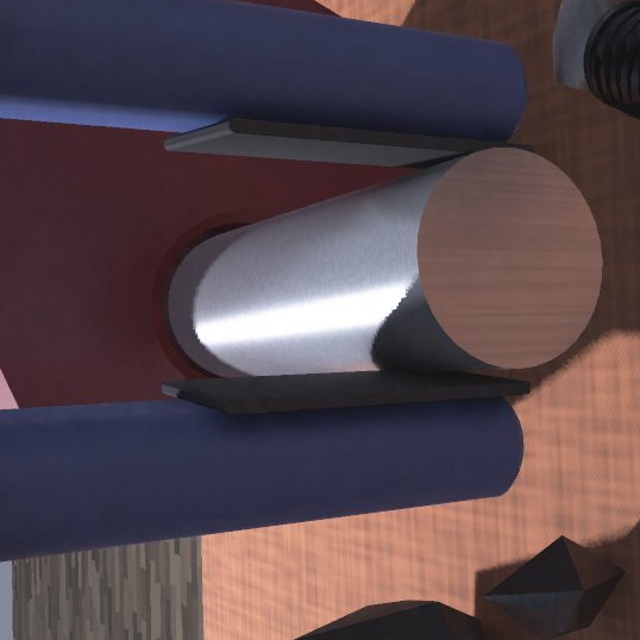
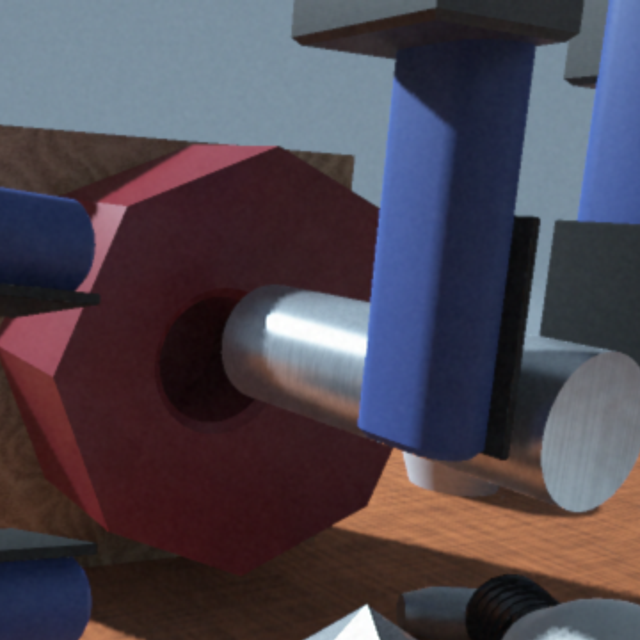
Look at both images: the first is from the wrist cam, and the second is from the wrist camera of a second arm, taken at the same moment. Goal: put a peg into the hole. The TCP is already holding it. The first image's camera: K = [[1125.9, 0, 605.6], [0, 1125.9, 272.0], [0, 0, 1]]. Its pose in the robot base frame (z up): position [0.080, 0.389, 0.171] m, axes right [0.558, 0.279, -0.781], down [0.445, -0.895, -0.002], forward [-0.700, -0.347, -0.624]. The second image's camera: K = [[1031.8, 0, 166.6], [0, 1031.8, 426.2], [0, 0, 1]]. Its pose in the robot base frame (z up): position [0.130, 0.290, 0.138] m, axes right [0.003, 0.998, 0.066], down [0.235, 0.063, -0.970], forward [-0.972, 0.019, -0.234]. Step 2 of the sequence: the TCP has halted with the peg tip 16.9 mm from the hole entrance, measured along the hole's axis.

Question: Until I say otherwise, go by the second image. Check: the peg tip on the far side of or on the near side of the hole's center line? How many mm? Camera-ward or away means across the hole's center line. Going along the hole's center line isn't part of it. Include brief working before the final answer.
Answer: The second image: tip at (269, 342), hole at (221, 362)
The first image: tip at (243, 305), hole at (247, 303)
Let g be the gap along the axis, d the offset away from the second image's camera, and s the offset downward in the second image
s ≈ -6.8 mm
In the second image it looks 7.0 mm out along the axis: 0.52 g + 0.85 d + 0.03 s = 7.0
In the first image it looks 0.4 mm across the axis (down is positive): -0.98 d + 0.21 s = 0.4
Solving: g = 16.9 mm, d = -1.9 mm
Answer: near side, 1.9 mm
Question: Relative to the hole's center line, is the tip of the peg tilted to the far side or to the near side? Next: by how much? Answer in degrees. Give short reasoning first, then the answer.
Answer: Tip at (269, 342)
50 mm back along its center line: (471, 398)
If it were straight, that would be at (447, 399)
The difference has a component of 23.2 px to the far side
At about 5.0 px/mm, that's 23.2 / 5.0 = 4.6 mm
Its rear end leans asin(4.6 / 50) = 5° that way, so its tip points to the near side
Answer: near side, 5°
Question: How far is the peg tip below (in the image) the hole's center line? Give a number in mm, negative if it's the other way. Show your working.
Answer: Tip at (269, 342), hole at (221, 362)
Gap along the axis ≈ 16.9 mm
Pushed straight in, it lands at (225, 328)
Its miss has a component of 33.3 px toward the top of the picture
Scale that way ≈ 4.92 px/mm
Offset = 33.3 / 4.92 = 6.8 mm
Answer: -6.8
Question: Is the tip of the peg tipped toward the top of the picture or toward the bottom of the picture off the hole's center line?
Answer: down
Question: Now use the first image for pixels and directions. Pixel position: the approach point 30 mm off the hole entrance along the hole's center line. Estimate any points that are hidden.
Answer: (326, 309)
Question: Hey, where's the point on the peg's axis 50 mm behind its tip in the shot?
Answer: (408, 276)
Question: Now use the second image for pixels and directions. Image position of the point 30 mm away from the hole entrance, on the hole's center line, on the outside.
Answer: (302, 393)
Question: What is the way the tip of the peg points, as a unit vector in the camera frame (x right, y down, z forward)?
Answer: [-0.52, -0.23, 0.82]
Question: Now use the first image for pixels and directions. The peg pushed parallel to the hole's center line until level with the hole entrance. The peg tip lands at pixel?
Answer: (204, 301)
